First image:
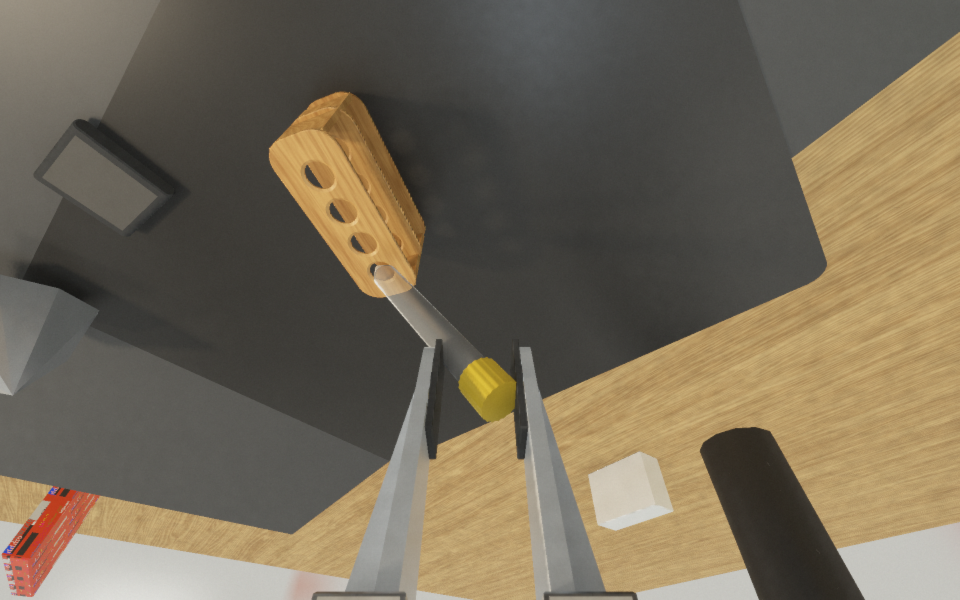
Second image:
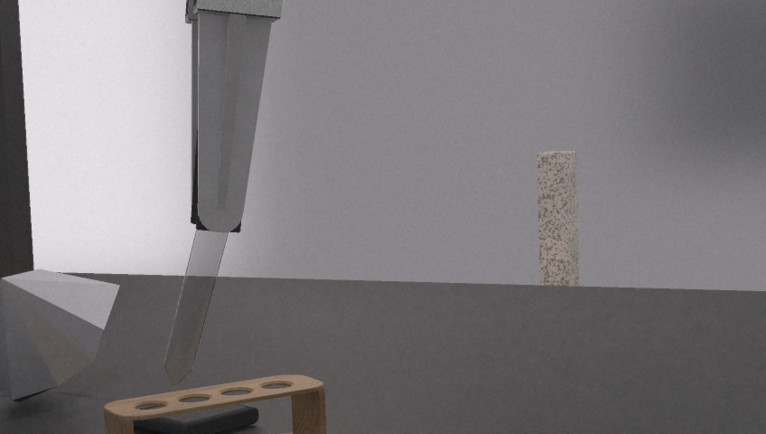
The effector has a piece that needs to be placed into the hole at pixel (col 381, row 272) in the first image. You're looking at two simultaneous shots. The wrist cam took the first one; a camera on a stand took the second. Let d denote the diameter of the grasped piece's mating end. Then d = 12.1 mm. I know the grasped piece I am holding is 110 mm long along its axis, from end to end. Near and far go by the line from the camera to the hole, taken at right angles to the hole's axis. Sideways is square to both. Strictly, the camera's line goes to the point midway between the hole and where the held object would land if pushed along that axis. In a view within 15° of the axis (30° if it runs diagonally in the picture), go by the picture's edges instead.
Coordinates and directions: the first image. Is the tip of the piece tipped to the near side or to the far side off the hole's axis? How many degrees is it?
24 degrees to the far side
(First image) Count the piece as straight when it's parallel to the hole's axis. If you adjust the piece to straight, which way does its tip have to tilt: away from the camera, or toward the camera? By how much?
Toward the camera, 24 degrees
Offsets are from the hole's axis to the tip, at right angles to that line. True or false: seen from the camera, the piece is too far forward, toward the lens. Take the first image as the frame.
True
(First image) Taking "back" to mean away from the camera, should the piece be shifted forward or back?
back
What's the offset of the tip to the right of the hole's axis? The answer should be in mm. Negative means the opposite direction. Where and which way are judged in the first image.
-2.4
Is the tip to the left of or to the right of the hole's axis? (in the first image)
Left
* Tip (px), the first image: (378, 268)
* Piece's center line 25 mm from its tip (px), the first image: (396, 288)
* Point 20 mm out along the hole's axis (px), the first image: (374, 297)
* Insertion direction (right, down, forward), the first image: [0.01, -0.69, 0.73]
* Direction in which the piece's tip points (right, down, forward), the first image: [-0.53, -0.43, 0.73]
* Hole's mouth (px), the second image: (150, 404)
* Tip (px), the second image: (173, 383)
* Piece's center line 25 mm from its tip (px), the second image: (184, 339)
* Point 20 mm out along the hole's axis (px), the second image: (147, 357)
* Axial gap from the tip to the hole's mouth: 8.4 mm
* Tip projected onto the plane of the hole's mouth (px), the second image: (174, 403)
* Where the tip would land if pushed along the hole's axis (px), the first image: (381, 257)
